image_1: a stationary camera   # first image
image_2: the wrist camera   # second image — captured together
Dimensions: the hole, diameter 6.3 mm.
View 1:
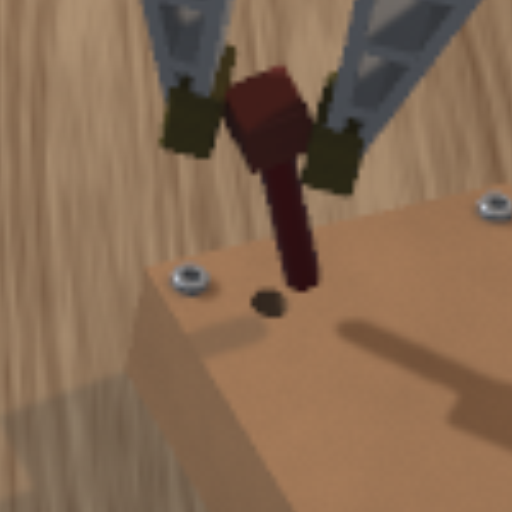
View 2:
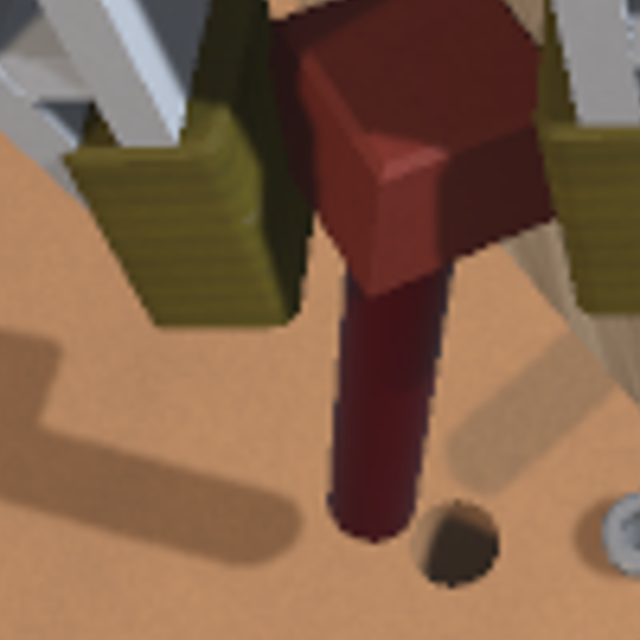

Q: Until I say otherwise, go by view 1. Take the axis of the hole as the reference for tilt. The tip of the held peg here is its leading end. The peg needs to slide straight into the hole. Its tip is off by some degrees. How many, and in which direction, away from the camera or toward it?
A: 9 degrees, away from the camera.
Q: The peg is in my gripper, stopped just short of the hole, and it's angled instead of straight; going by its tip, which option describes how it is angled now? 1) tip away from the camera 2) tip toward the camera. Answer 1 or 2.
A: 1
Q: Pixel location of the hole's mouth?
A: [270, 303]
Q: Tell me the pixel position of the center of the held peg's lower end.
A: [302, 277]
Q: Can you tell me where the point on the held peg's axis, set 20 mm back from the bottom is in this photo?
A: [284, 196]
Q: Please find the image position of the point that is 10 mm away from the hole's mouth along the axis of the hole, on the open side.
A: [280, 259]
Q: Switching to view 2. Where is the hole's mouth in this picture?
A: [454, 543]
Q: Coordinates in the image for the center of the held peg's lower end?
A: [371, 503]
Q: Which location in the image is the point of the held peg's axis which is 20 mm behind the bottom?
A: [391, 334]
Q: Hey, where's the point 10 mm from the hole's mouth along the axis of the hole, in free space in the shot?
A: [426, 496]
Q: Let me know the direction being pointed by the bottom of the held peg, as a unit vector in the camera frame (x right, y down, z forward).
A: [-0.22, 0.61, 0.76]
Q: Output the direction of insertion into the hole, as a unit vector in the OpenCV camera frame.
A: [0.04, 0.48, 0.88]
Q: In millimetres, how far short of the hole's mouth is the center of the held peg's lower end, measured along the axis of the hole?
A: 7.8 mm
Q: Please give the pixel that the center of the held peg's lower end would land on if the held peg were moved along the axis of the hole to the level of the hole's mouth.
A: [397, 539]
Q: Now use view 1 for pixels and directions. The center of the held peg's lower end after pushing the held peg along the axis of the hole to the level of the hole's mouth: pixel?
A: [295, 311]
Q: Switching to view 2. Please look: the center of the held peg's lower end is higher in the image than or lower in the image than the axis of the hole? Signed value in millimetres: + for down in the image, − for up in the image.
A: -0.2
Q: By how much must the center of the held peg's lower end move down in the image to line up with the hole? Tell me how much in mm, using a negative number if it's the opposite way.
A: 0.2
